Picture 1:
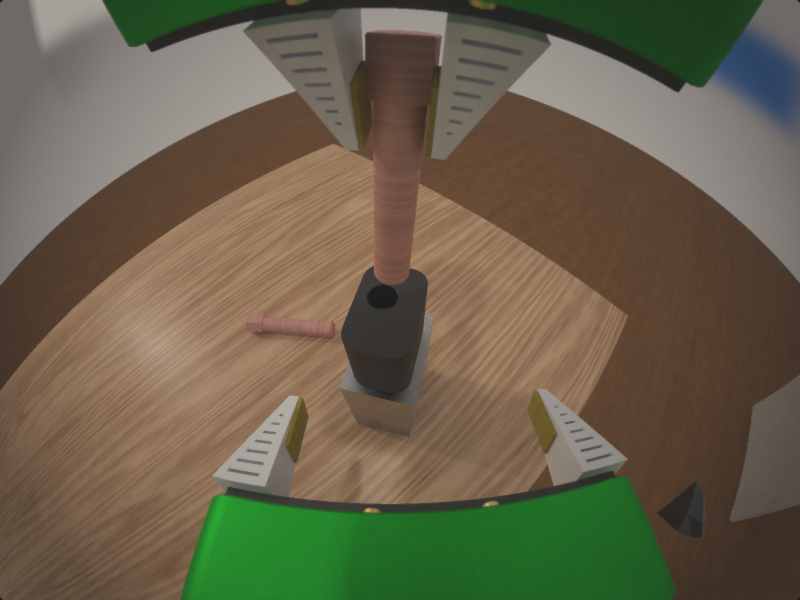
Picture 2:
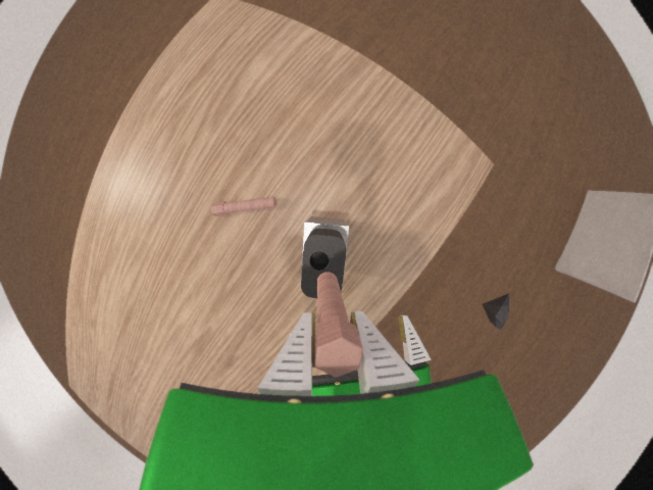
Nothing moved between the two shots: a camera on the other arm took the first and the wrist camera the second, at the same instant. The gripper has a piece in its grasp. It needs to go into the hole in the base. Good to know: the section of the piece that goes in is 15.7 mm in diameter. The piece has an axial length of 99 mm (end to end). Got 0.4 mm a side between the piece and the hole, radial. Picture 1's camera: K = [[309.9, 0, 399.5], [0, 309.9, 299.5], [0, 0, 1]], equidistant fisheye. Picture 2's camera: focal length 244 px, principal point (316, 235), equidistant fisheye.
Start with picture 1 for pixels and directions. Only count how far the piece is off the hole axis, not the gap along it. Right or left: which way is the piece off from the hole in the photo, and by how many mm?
Right, 5.1 mm

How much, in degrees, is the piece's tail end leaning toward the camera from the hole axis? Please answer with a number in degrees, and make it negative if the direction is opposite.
1

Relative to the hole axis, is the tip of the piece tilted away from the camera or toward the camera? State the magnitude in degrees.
Away, 1 deg

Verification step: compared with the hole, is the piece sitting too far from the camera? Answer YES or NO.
NO

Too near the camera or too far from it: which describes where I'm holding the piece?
Too near the camera.

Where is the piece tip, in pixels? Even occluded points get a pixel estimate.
(391, 273)

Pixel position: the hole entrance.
(382, 296)

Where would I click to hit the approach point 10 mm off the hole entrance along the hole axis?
(381, 284)

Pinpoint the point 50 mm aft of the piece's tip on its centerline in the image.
(396, 176)

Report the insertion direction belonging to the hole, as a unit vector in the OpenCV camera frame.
[0.00, 0.60, 0.80]

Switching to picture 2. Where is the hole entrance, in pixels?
(319, 261)

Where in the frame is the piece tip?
(327, 281)

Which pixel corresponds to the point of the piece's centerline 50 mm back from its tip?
(331, 308)

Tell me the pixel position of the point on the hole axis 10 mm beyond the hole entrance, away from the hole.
(318, 264)

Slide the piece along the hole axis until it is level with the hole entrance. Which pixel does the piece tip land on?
(327, 270)

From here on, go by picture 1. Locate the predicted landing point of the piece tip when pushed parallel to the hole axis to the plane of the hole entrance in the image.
(393, 310)
